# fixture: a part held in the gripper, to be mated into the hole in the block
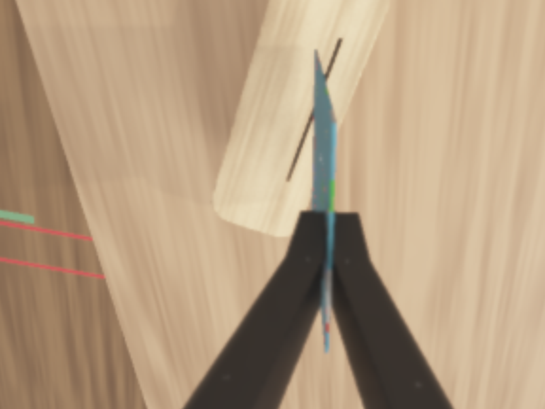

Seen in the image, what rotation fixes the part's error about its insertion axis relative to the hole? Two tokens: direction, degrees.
clockwise 18.4
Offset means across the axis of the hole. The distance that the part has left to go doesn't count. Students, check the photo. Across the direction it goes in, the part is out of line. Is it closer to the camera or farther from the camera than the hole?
Farther
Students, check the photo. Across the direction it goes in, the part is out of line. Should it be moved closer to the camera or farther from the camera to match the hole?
Closer
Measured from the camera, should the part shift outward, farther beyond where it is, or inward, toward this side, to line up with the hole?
Inward
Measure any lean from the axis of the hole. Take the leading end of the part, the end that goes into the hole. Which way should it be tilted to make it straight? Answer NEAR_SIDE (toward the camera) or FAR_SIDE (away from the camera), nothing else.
NEAR_SIDE
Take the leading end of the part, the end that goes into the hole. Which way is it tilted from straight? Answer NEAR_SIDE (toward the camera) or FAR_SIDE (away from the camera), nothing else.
FAR_SIDE
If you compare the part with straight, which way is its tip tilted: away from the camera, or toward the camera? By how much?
Away from the camera, 10.2 degrees
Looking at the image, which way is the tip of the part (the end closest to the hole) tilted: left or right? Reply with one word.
left
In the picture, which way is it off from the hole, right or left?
right
